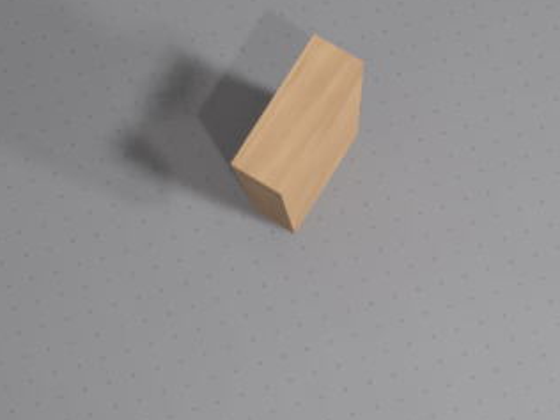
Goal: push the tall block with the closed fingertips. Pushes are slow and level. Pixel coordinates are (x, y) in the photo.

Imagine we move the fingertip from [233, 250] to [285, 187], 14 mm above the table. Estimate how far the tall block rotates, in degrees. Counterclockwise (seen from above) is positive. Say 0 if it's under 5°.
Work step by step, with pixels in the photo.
In the photo, it goes mostly up.
The center of mass is at [303, 146]. Projected to the push's height, it's at [306, 163].
The push's line passes through the center of mass.
Pushing up, through the center of mass, slides it with almost no turn.
Answer: 0
